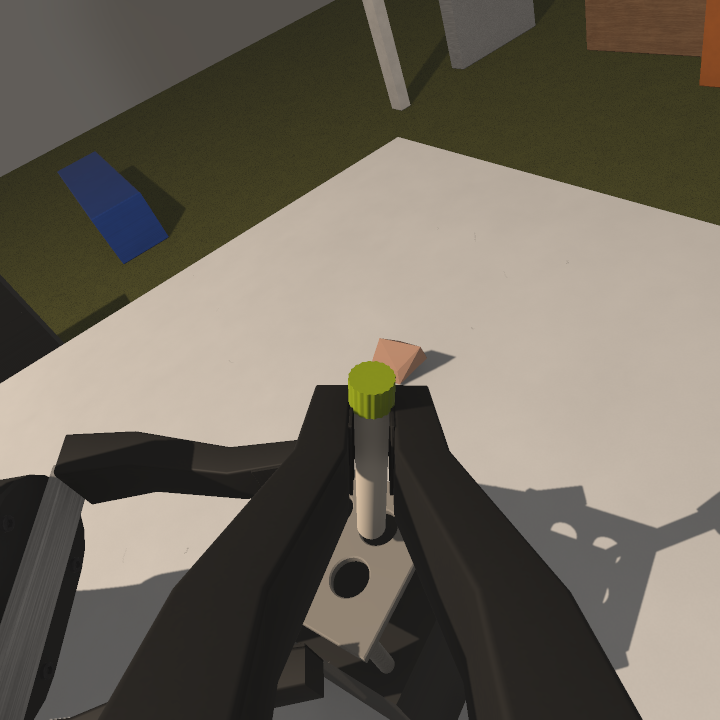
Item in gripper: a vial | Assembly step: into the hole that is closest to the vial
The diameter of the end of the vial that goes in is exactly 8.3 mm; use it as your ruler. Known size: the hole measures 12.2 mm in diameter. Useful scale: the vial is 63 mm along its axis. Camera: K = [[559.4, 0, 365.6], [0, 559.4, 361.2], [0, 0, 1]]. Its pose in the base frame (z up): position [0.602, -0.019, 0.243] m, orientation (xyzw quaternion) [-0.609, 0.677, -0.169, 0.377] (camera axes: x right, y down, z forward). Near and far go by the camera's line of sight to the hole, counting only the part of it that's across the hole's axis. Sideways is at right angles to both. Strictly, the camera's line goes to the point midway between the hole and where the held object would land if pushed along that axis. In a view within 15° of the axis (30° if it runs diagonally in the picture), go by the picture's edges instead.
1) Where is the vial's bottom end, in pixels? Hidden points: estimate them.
(371, 527)
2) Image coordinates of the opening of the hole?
(378, 526)
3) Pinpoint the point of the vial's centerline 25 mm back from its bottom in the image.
(371, 479)
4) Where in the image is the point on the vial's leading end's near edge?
(376, 538)
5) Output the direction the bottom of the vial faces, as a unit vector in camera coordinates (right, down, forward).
[0.00, 0.72, 0.69]
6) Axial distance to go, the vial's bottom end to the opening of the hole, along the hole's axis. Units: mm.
8 mm
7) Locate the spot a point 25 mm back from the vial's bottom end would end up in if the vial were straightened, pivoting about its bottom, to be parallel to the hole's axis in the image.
(343, 481)
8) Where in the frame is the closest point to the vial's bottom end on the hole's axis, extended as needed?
(371, 514)
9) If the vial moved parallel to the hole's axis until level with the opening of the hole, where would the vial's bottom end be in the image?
(378, 540)
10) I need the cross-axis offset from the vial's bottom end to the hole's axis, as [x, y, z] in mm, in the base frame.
[4.5, 0.1, 0.0]
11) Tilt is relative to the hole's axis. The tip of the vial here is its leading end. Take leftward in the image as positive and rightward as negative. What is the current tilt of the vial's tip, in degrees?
15°
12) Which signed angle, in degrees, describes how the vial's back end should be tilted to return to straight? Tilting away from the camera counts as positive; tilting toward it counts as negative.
+8°
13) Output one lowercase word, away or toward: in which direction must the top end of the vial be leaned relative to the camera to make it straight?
away
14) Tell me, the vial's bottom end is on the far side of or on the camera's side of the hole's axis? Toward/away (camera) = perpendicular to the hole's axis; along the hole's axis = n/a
camera's side
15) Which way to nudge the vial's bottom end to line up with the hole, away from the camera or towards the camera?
away
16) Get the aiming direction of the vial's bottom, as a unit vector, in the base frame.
[0.00, 0.30, -0.95]
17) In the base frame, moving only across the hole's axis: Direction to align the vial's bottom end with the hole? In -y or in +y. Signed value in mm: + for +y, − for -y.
0
